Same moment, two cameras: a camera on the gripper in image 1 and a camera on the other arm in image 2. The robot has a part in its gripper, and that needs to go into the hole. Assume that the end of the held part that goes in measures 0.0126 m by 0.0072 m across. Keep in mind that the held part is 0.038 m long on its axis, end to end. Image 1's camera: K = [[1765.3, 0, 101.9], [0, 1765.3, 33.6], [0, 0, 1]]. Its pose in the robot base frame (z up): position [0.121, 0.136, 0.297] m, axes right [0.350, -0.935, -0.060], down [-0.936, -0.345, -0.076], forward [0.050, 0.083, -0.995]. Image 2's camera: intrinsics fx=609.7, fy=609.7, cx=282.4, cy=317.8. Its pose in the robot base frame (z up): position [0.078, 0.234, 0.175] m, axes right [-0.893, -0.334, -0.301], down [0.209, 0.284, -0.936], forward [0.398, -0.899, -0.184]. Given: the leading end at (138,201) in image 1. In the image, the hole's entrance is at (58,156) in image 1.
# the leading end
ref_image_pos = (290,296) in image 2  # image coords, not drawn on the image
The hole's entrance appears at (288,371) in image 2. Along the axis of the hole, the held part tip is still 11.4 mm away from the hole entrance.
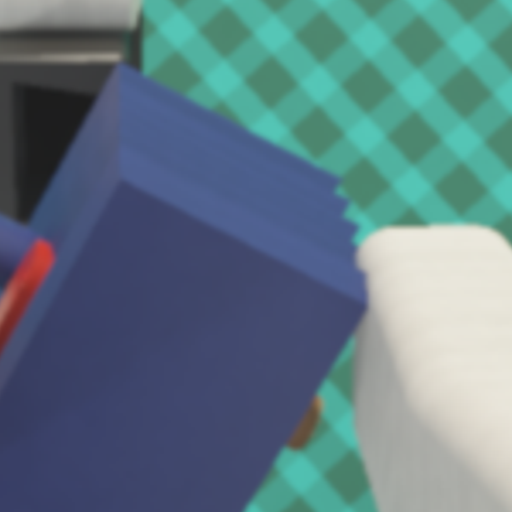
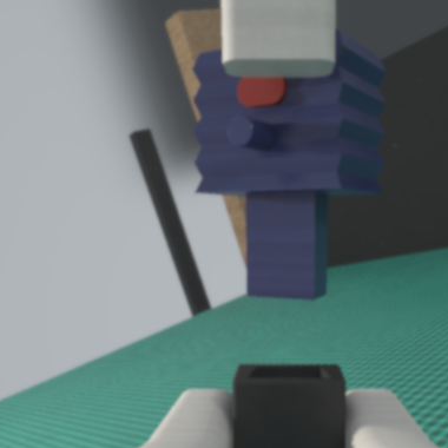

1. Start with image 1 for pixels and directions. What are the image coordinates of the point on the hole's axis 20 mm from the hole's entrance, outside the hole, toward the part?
(49,236)
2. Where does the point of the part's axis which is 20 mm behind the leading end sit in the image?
(141,296)
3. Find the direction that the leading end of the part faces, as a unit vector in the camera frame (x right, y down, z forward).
[0.01, -0.23, 0.97]
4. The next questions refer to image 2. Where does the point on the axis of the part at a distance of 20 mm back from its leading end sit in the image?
(290,173)
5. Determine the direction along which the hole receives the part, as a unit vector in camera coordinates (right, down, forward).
[0.00, 0.99, 0.15]
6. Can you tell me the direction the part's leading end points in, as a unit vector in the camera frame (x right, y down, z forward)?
[0.00, 0.99, 0.15]
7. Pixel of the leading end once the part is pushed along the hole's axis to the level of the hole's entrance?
(289,362)
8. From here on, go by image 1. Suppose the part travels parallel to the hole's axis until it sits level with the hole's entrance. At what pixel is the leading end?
(137,157)
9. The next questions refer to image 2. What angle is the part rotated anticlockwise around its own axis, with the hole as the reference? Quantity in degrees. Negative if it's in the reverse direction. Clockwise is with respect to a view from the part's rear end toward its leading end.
-29.2
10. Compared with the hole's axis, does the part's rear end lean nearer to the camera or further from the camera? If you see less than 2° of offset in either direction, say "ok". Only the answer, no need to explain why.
ok
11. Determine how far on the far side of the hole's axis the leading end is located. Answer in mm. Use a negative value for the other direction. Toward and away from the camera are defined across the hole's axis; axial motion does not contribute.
6.6
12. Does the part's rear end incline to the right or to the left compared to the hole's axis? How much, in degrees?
0.0°
